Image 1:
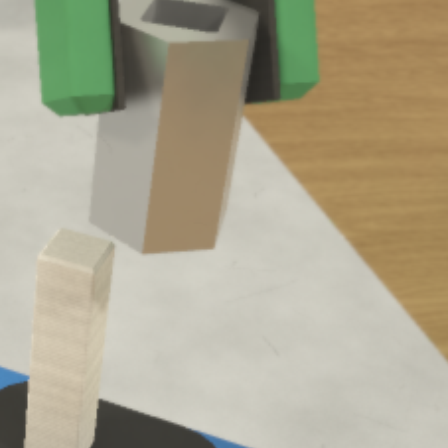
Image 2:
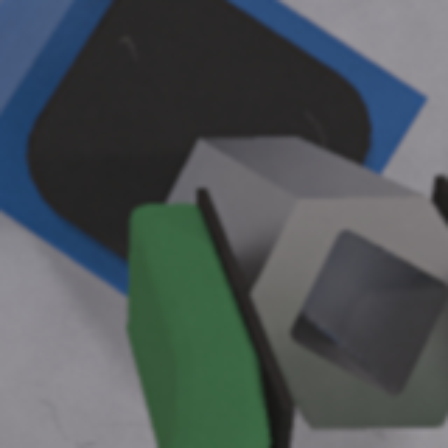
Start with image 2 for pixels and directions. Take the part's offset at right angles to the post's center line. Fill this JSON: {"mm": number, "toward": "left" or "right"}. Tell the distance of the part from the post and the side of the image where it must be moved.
{"mm": 9.6, "toward": "right"}
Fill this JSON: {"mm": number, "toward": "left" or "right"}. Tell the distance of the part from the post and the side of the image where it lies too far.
{"mm": 9.6, "toward": "left"}
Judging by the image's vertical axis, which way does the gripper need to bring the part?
Down
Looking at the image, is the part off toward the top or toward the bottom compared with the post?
It's off toward the top of the image.
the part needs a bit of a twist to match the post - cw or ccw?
cw
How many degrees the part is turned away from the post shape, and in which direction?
5° counterclockwise
